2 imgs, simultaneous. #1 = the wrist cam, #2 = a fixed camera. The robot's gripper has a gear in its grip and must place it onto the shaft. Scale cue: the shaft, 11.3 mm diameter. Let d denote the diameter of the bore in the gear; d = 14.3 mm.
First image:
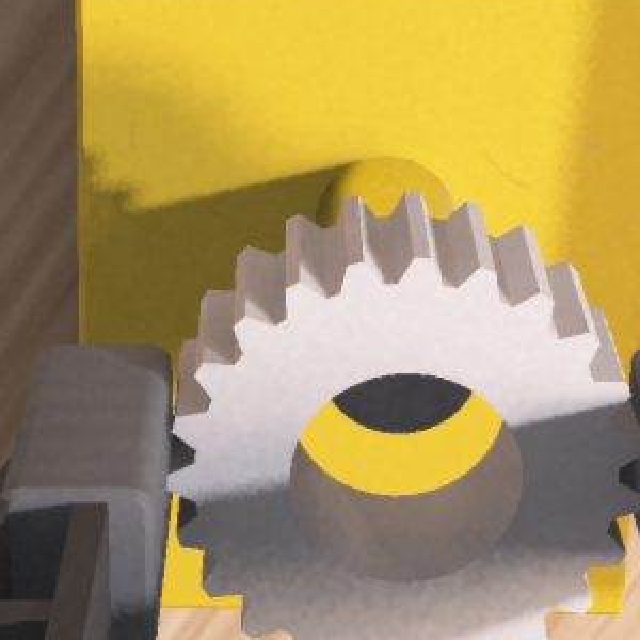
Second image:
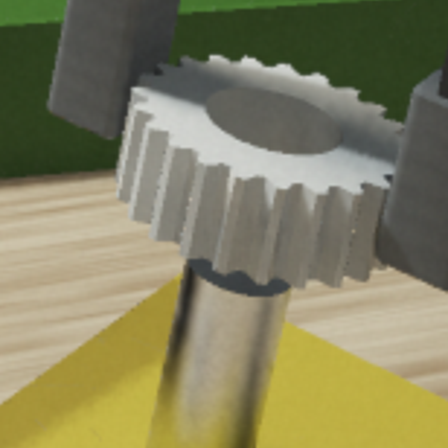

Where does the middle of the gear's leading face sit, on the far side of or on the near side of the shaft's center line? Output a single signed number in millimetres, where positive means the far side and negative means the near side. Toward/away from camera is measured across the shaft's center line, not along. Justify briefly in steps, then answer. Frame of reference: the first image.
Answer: The first image: leading end at (397, 398), shaft at (400, 360)
The second image: leading end at (254, 211), shaft at (239, 266)
Let g be the gap along the axis, d the offset away from the first image's camera, and s the offset to the right in the first image
s ≈ -0.4 mm
In the first image it looks 2.5 mm out along the axis: 0.44 g + 0.9 d = 2.5
In the second image it looks 5.8 mm out along the axis: 0.88 g + 0.46 d + 0.12 s = 5.8
Solving: g = 7.0 mm, d = -0.6 mm
Answer: -0.6
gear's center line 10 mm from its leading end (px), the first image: (405, 474)
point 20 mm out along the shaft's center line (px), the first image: (415, 509)
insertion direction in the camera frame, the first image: [0.00, -0.27, 0.96]
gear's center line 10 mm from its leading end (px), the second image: (272, 125)
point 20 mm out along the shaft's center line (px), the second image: (277, 96)
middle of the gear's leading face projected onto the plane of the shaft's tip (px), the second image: (241, 271)
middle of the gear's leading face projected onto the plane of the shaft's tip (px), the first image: (392, 350)
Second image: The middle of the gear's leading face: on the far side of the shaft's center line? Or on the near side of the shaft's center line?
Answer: near side
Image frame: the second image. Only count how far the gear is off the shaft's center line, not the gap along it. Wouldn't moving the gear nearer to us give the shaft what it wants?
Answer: No
